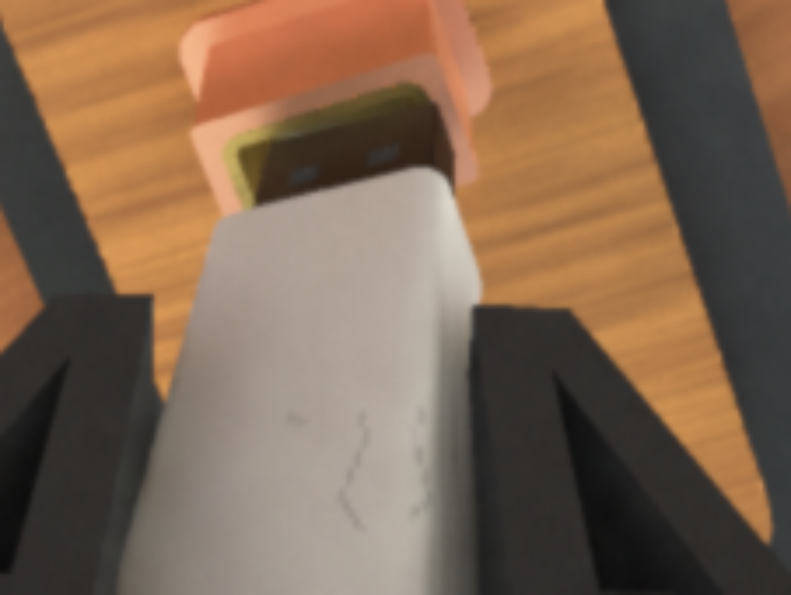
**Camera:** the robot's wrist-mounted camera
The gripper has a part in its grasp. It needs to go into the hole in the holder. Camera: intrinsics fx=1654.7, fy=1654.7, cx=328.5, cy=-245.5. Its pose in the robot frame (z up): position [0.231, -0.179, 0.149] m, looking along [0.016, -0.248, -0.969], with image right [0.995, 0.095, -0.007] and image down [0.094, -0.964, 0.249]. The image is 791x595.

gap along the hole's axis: 0.7 mm
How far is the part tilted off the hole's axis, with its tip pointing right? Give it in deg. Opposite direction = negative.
+5
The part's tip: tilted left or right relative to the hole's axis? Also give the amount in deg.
right, 5°
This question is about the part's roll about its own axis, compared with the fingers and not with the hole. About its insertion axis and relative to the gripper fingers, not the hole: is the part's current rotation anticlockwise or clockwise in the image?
anticlockwise
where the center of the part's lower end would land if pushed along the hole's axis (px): (361, 144)
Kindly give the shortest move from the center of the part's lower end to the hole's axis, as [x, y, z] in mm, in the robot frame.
[-1.7, -0.9, 0.0]
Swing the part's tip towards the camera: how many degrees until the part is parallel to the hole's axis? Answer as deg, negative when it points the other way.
-2
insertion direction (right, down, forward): [0.01, -0.25, 0.97]
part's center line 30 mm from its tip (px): (317, 459)
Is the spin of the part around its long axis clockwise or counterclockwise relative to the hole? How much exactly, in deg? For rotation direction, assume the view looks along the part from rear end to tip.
clockwise, 1°
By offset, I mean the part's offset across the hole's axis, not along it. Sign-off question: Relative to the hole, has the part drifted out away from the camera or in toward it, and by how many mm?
In toward the camera, 0.7 mm
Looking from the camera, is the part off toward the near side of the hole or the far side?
Near side
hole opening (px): (335, 154)
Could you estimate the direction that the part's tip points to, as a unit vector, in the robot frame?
[0.08, 0.05, -1.00]
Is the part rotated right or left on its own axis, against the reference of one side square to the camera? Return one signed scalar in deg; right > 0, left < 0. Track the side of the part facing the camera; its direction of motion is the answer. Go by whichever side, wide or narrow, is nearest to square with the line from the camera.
-25
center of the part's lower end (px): (361, 149)
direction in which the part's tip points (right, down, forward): [0.09, -0.29, 0.95]
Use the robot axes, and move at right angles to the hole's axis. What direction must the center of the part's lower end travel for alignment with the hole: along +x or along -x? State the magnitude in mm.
-x, 1.7 mm
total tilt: 5°
